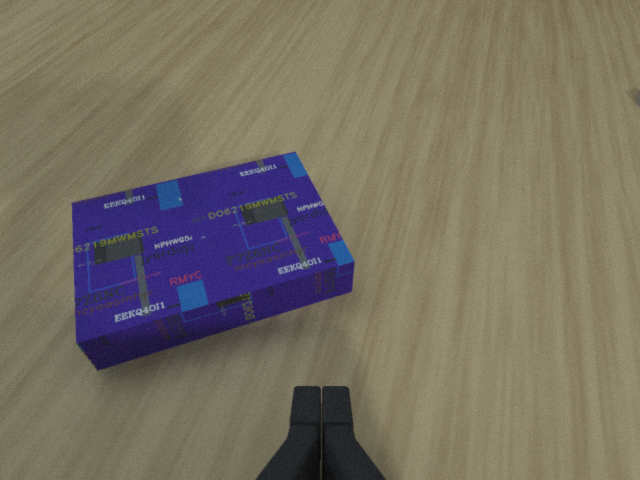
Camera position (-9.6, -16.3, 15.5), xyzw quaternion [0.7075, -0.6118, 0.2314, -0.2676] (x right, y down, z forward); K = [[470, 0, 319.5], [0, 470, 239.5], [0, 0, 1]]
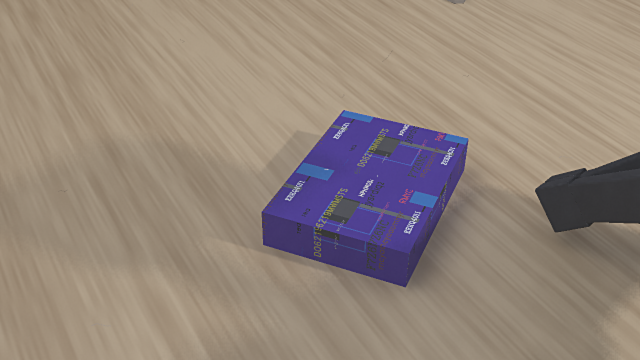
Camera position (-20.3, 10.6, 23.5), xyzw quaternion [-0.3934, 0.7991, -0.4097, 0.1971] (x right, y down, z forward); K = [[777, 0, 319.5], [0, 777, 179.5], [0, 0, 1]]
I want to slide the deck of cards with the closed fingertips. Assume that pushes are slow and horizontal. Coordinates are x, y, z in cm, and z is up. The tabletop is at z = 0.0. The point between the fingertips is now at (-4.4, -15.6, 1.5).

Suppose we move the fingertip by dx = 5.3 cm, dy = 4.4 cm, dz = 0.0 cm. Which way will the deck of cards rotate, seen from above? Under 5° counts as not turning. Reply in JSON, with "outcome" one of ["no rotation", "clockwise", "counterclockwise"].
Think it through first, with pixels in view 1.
The push goes from (321, 421) to (227, 265).
In view 1, it goes mostly up.
The center of mass is at (209, 246). Projected to the push's height, it's at (207, 238).
The push's line passes through the center of mass.
Pushing up, through the center of mass, slides it with almost no turn.
Answer: {"outcome": "no rotation"}
